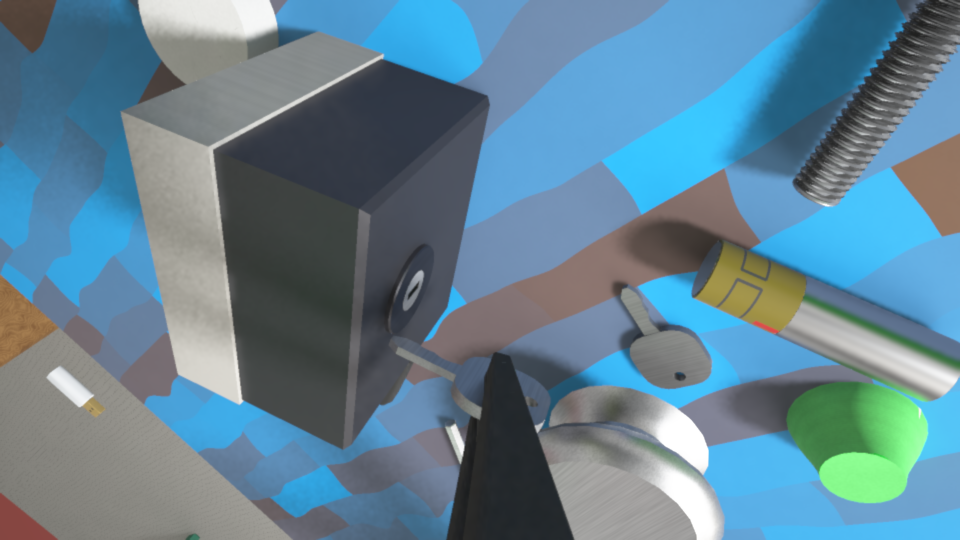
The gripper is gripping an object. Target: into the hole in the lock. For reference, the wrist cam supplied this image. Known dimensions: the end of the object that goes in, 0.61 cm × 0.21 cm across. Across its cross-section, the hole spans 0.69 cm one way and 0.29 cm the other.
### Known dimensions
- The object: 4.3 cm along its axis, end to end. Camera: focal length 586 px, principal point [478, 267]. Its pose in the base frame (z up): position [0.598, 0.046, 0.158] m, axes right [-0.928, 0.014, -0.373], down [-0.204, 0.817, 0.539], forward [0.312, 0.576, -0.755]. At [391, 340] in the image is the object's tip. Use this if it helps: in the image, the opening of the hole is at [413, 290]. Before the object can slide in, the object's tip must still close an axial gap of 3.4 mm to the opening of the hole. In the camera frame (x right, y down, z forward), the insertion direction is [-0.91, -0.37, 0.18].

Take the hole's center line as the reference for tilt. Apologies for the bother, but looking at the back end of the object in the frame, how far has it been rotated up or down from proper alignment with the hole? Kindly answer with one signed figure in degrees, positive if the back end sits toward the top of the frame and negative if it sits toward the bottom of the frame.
-2°
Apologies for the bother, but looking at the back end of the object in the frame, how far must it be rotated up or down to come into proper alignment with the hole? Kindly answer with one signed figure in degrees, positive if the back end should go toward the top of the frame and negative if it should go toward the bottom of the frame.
+2°
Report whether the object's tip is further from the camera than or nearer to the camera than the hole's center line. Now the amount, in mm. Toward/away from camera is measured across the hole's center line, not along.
Nearer, 12 mm
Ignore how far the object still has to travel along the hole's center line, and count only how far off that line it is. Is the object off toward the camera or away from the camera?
toward the camera
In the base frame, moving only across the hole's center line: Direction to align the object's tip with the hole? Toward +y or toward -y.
-y
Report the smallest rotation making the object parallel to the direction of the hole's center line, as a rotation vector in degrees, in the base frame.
[0, 1, 4]
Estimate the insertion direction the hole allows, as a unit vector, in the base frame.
[0.98, -0.21, 0.00]
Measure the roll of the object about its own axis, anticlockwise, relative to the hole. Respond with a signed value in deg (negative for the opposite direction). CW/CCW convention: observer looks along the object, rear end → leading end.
-20
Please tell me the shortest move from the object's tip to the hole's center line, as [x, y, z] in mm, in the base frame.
[-0.2, -1.0, -18.7]
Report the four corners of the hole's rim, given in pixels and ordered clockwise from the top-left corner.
[419, 279], [418, 287], [407, 301], [408, 293]
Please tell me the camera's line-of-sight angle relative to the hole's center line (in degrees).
74°
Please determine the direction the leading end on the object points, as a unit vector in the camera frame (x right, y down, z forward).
[-0.90, -0.41, 0.13]
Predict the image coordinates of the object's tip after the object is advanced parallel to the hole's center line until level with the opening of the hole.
[379, 335]
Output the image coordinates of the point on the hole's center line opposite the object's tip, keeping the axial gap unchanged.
[424, 295]
